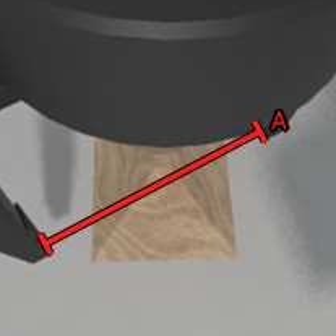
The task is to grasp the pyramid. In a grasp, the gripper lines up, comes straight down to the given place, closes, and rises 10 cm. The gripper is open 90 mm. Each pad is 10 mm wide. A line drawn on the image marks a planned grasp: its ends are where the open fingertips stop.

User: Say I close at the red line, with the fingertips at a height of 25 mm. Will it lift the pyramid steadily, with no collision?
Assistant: No.
